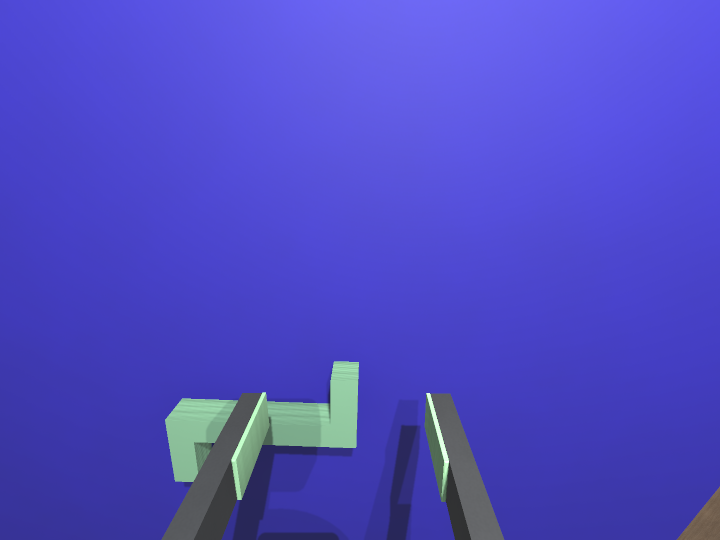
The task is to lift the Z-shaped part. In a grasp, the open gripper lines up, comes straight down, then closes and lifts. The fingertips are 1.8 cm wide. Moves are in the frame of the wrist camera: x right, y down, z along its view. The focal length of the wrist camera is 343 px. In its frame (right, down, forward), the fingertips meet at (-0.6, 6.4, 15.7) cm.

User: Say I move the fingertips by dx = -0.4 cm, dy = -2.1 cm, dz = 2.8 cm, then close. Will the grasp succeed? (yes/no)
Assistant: no
